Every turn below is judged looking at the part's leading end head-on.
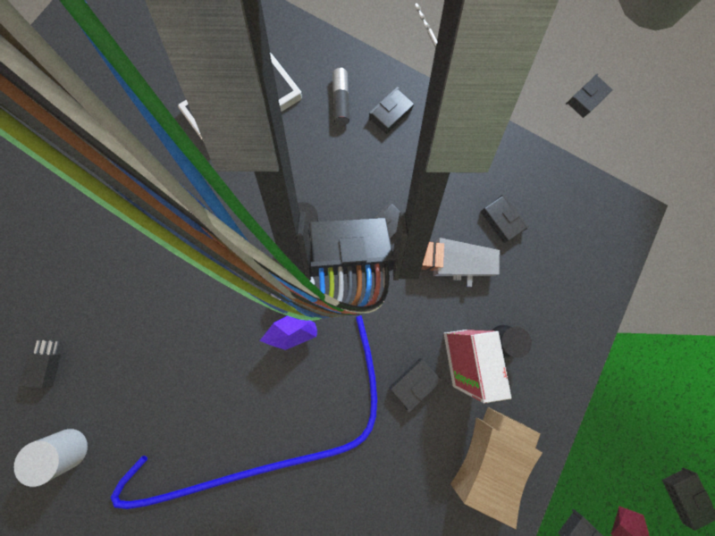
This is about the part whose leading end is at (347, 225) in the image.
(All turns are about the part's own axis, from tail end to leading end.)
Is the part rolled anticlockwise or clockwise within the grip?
anticlockwise
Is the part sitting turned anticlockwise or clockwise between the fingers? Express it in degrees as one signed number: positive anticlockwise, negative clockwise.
5.1
